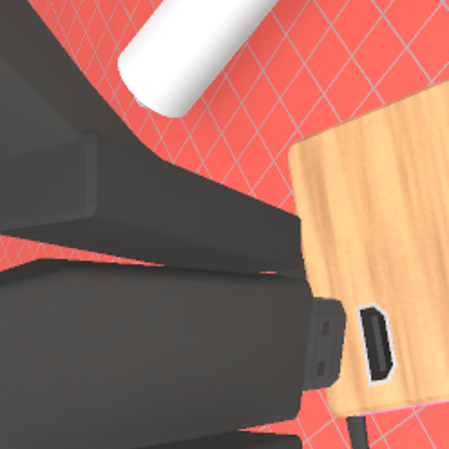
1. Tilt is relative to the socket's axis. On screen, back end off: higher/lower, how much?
Lower, 4°

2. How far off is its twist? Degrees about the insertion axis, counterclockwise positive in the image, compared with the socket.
-24

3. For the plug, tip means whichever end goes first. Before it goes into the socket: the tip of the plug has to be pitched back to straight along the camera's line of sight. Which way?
Away from the lens

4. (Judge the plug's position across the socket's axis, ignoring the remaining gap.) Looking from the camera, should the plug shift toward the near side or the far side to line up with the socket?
Far side

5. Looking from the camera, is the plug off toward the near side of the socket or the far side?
Near side

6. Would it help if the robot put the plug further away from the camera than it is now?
Yes
